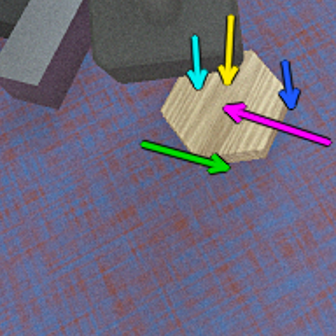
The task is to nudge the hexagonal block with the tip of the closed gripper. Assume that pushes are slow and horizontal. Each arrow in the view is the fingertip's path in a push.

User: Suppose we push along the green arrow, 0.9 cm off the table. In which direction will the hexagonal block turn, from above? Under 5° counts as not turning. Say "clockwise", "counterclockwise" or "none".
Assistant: counterclockwise
